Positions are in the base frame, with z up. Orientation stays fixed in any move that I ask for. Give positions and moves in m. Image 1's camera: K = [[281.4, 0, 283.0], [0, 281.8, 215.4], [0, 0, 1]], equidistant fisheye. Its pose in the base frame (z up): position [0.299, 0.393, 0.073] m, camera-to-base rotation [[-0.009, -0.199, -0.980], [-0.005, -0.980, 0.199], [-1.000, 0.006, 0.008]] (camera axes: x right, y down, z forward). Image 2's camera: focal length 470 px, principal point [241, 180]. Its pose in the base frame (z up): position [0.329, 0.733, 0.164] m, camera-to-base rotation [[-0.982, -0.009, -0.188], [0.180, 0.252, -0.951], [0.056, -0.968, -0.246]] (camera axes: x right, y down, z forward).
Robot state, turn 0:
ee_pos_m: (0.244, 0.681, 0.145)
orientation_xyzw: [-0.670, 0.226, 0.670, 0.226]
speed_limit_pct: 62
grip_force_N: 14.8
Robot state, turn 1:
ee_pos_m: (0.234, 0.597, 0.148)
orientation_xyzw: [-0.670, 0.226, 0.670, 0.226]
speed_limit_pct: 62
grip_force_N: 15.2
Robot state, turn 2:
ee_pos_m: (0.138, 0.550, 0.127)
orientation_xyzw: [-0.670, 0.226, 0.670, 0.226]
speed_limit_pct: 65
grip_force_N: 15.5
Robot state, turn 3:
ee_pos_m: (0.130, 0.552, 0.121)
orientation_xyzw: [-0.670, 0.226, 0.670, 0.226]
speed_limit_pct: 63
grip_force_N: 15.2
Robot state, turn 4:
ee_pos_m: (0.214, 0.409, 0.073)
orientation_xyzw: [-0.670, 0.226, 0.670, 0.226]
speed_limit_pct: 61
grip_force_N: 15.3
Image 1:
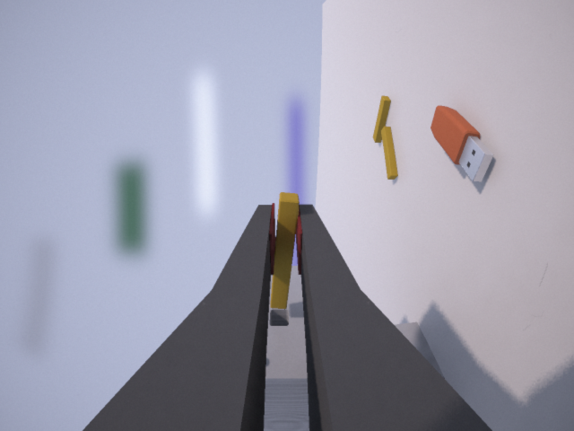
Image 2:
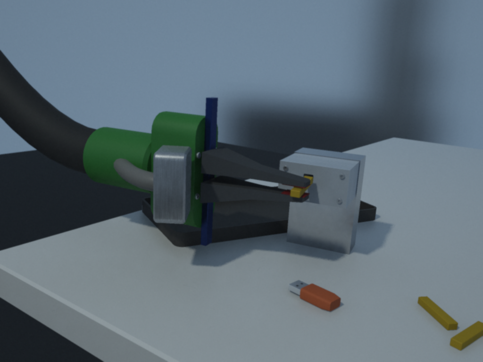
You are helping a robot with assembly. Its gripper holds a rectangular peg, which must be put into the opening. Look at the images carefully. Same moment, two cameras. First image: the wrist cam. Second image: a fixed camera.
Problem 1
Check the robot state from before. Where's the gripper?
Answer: (0.214, 0.409, 0.073)

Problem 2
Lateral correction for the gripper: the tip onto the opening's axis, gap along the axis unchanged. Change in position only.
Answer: (0.002, -0.001, 0.000)
